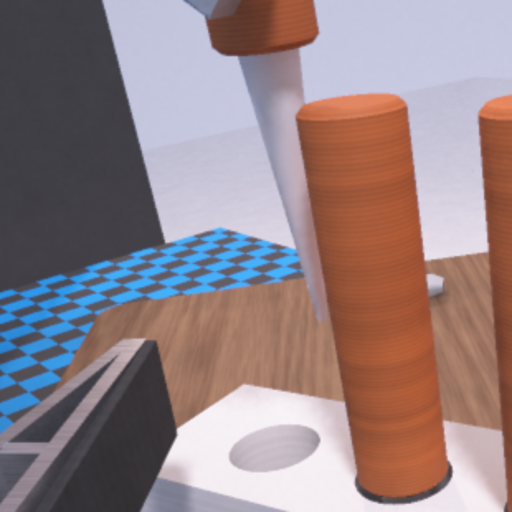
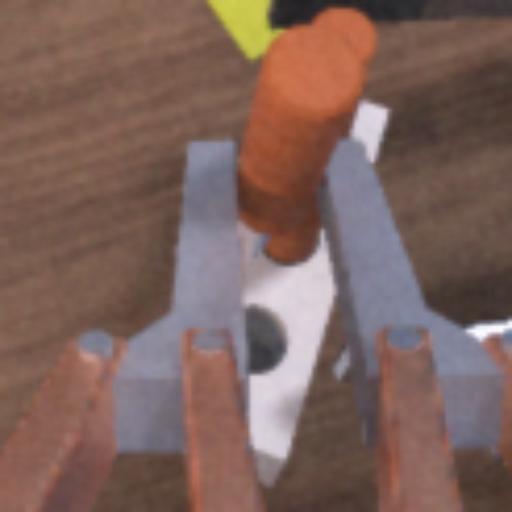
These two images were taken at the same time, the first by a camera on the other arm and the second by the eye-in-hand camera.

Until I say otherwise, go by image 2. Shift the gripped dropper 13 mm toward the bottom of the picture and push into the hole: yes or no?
No. Tilt the gripped dropper's tail end 4° left, pivoting on its bottom. Then make that move, and guide it straight in.
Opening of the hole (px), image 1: (274, 447)
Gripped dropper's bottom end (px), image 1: (322, 319)
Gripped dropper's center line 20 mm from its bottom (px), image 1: (299, 203)
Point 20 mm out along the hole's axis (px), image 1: (252, 347)
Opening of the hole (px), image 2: (254, 339)
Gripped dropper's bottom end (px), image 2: (249, 259)
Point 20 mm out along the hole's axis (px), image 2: (257, 320)
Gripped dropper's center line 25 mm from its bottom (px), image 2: (260, 226)
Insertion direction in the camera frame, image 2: [0.01, 0.50, 0.86]
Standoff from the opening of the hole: 24 mm
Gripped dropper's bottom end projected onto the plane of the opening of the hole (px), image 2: (246, 286)
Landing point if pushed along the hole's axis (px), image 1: (344, 441)

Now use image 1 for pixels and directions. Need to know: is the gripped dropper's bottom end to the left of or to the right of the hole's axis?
Right

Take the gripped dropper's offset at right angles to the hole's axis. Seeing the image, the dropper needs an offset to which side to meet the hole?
The left
